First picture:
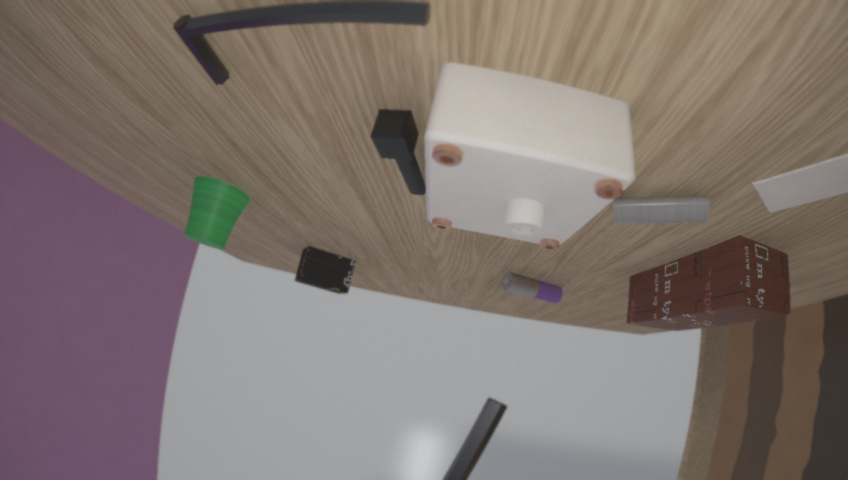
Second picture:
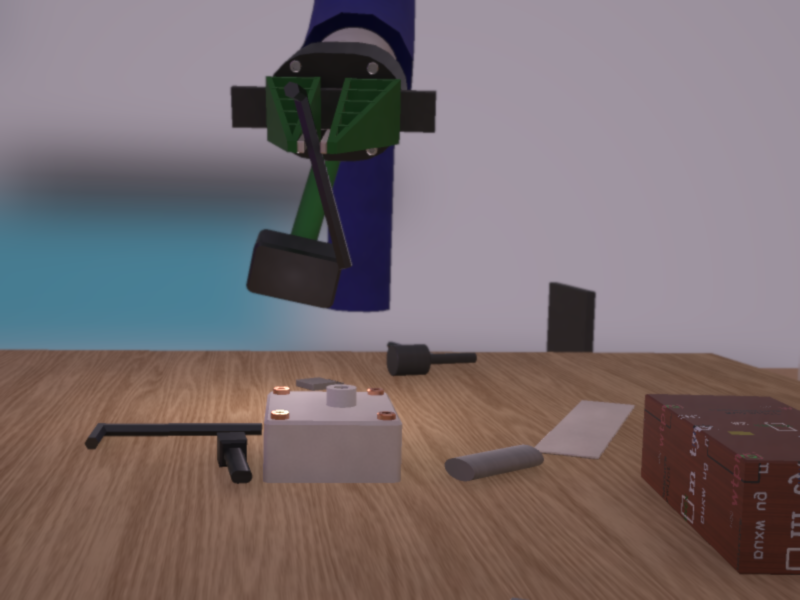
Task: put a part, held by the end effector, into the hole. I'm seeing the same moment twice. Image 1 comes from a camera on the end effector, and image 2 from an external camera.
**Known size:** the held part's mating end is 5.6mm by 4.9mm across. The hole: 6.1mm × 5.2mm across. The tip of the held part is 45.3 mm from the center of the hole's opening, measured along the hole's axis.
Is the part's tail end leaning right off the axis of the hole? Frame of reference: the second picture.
No

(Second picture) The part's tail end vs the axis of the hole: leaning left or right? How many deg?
Left, 16°

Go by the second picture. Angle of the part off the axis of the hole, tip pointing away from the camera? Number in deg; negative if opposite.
1
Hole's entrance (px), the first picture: [523, 230]
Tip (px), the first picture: [498, 401]
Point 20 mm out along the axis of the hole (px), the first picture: [513, 303]
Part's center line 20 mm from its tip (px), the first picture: [460, 468]
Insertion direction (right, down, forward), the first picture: [0.20, -0.94, 0.28]
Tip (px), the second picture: [345, 268]
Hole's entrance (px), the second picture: [341, 387]
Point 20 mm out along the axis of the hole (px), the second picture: [342, 334]
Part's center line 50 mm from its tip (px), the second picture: [311, 137]
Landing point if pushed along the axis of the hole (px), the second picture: [343, 387]
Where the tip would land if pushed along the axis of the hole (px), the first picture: [525, 230]
